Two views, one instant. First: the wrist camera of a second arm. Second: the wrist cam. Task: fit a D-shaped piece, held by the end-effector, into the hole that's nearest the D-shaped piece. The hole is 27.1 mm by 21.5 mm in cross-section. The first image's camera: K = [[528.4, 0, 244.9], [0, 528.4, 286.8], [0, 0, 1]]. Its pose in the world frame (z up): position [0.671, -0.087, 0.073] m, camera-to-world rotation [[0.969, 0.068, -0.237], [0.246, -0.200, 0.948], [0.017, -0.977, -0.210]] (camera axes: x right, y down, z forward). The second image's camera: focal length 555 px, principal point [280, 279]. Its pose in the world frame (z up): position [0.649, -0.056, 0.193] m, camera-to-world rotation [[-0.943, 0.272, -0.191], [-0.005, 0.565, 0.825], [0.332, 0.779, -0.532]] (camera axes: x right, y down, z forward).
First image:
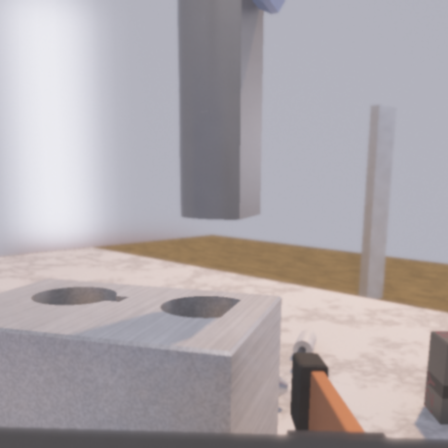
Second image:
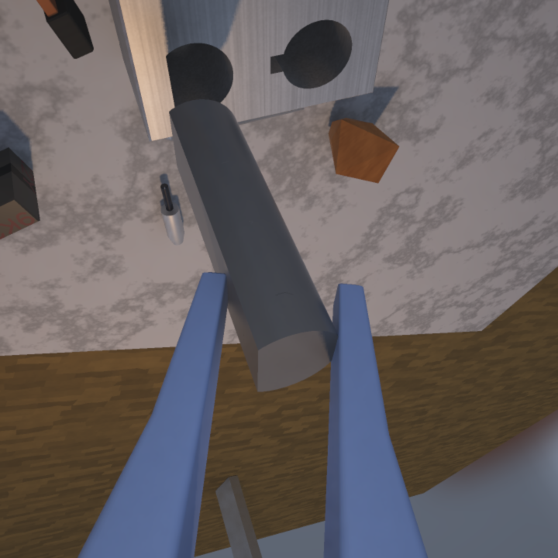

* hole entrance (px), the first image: [206, 306]
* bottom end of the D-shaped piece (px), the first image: [225, 216]
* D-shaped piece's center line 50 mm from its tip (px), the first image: [226, 25]
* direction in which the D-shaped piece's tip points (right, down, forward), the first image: [-0.01, 0.98, 0.21]
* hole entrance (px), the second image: [194, 80]
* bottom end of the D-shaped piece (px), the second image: [196, 135]
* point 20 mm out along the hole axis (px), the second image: [210, 118]
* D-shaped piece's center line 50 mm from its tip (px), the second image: [247, 260]
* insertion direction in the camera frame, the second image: [-0.33, -0.78, 0.53]
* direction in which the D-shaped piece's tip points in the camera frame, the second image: [-0.34, -0.78, 0.53]
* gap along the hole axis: 27.1 mm
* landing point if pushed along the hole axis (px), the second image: [176, 83]
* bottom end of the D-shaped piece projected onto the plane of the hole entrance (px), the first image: [225, 308]

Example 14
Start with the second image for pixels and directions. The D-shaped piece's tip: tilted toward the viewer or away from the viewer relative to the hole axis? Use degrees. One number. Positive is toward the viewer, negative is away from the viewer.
0.0

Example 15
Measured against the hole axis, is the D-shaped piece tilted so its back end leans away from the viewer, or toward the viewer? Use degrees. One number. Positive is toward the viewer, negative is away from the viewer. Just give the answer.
0.0

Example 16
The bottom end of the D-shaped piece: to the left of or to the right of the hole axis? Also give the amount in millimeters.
left, 5.9 mm

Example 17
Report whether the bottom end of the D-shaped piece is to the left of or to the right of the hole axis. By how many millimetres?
left, 5.9 mm

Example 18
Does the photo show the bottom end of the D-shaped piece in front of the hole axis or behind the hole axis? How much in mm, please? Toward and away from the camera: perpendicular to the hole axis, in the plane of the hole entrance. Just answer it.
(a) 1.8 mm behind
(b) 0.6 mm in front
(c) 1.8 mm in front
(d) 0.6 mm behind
c

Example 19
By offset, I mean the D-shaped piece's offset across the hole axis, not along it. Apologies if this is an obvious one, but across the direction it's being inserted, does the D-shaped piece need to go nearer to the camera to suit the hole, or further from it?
further

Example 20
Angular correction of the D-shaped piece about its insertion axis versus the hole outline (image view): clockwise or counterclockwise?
counterclockwise

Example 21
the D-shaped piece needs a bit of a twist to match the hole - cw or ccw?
ccw

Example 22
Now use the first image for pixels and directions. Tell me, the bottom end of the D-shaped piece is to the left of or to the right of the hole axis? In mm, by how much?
right, 5.6 mm

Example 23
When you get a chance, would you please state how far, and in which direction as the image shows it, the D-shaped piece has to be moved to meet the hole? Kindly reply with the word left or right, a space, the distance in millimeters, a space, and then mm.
left 5.6 mm
